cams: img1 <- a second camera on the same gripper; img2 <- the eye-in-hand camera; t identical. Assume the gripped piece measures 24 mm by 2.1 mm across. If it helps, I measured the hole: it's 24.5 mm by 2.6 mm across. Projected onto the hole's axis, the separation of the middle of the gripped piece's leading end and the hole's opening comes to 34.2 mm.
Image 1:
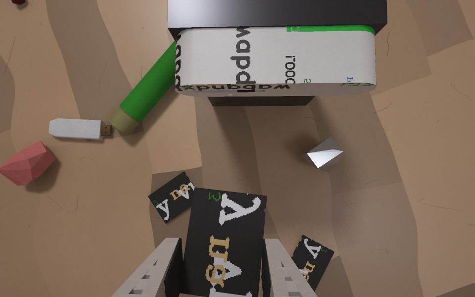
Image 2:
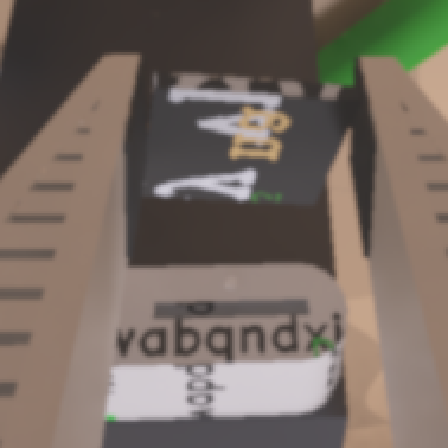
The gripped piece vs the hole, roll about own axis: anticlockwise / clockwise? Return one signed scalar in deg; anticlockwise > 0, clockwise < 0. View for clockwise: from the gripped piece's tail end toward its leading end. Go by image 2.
-1
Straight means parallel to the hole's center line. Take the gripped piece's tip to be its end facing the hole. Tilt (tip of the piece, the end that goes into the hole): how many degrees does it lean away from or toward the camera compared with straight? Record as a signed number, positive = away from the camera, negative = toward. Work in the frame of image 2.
11°
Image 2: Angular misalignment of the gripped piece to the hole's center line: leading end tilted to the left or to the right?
left
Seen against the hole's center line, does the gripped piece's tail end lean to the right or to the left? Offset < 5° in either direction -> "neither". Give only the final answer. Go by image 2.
right
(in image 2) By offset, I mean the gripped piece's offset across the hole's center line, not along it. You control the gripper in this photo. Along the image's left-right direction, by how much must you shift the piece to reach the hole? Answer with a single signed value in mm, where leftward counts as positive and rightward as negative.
-0.7 mm
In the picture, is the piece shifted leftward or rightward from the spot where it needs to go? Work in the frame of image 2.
It's shifted leftward.
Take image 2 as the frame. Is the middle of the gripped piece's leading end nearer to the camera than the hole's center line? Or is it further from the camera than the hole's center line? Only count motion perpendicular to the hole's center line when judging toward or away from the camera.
nearer
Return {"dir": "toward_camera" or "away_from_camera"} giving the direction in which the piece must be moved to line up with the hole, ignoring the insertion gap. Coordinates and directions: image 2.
{"dir": "away_from_camera"}
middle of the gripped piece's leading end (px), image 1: (230, 191)
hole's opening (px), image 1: (229, 91)
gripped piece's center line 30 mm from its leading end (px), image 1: (218, 290)
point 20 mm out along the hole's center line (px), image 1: (228, 149)
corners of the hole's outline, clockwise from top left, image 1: (193, 90), (265, 89), (264, 92), (194, 92)
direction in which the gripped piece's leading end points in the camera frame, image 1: [0.12, -0.96, 0.25]
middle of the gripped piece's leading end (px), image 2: (228, 193)
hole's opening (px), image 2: (231, 308)
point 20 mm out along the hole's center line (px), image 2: (232, 240)
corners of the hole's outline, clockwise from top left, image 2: (154, 302), (308, 298), (309, 314), (153, 319)
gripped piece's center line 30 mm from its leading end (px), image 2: (256, 94)
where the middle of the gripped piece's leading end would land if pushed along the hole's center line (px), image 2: (227, 317)
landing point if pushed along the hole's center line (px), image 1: (231, 90)
